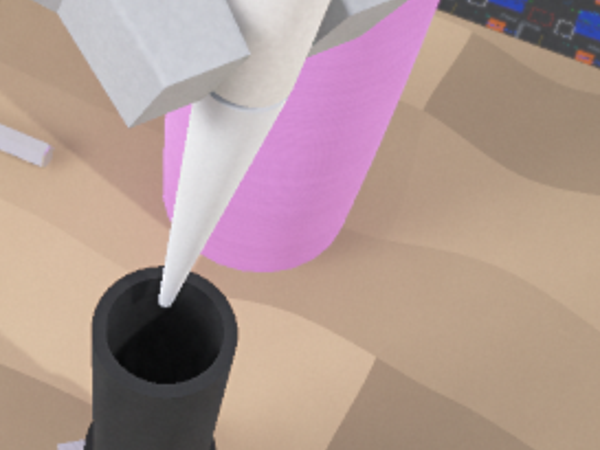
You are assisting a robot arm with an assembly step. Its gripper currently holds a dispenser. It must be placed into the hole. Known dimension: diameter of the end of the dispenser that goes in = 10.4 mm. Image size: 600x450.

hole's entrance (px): [164, 329]
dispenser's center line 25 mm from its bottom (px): [197, 212]
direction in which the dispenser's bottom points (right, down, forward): [-0.14, 0.53, 0.84]

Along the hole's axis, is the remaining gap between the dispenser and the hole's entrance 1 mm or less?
yes
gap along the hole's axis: 0.3 mm
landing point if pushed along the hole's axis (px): [165, 301]

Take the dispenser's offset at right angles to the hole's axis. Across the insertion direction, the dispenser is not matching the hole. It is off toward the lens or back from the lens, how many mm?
Back from the lens, 4.7 mm.

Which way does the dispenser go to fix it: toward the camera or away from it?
Toward the camera, 4.7 mm.

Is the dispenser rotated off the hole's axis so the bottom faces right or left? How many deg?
6° left

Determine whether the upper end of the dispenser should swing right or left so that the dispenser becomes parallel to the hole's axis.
left
